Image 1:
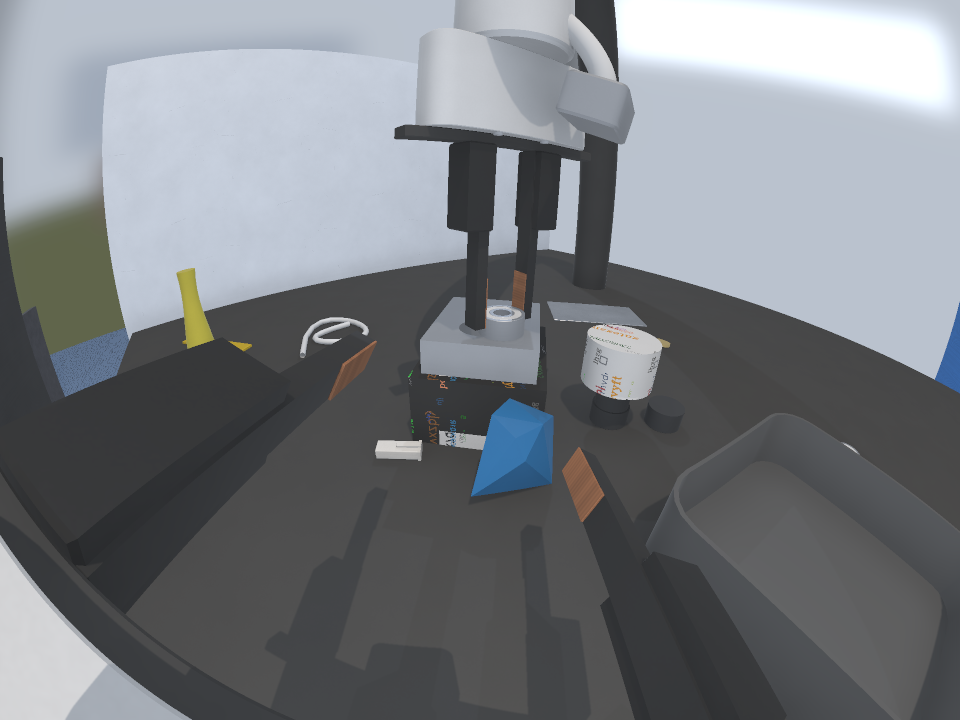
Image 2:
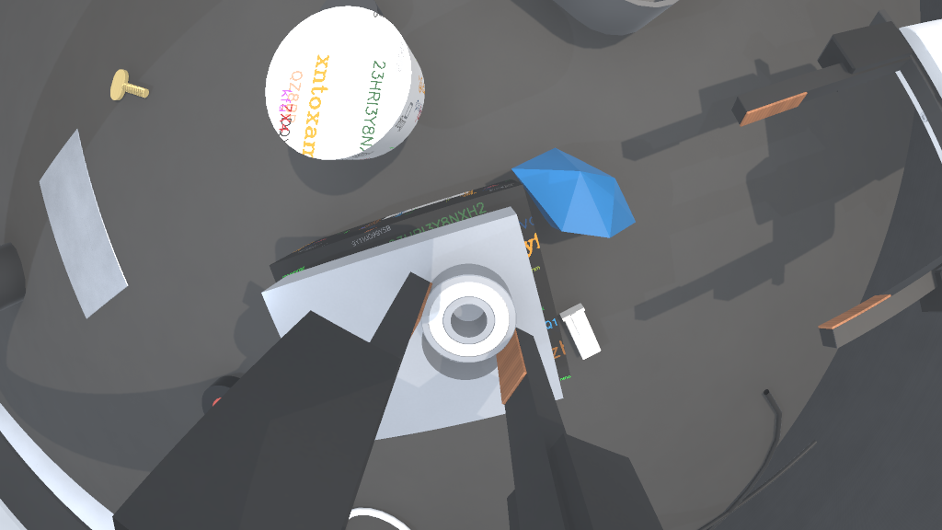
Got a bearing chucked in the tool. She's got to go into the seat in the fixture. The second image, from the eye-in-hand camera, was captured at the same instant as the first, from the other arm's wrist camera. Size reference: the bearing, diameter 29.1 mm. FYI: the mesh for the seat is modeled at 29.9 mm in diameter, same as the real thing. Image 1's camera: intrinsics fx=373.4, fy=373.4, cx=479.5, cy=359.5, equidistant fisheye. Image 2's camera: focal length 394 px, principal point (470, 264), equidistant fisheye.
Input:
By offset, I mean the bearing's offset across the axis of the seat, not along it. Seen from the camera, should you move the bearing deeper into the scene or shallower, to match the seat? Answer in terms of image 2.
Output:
Deeper
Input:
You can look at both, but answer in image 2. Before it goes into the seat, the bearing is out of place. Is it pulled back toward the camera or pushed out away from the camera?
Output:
Pulled back
